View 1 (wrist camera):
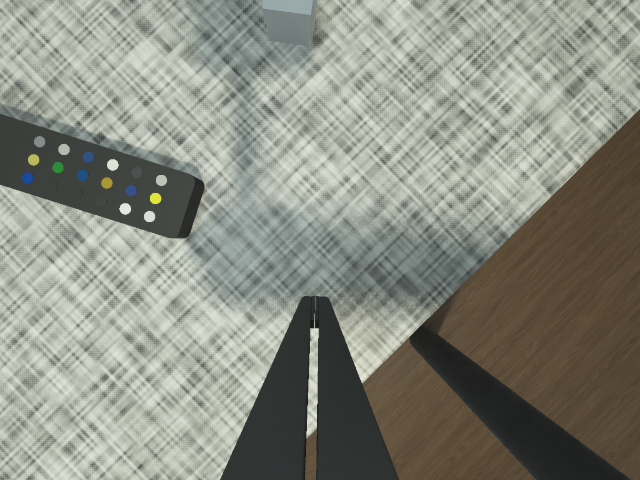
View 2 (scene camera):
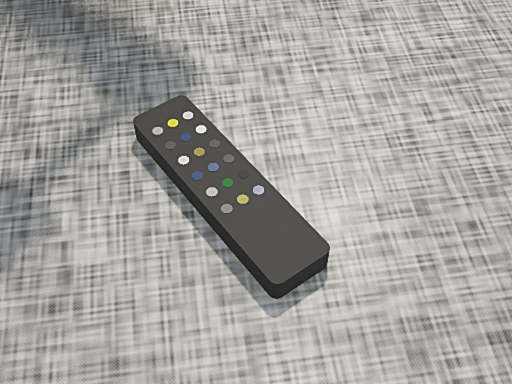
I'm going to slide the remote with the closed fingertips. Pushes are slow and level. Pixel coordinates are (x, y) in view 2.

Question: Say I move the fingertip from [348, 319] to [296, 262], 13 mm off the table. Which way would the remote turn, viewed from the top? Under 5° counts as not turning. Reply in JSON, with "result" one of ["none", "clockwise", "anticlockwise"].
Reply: {"result": "none"}
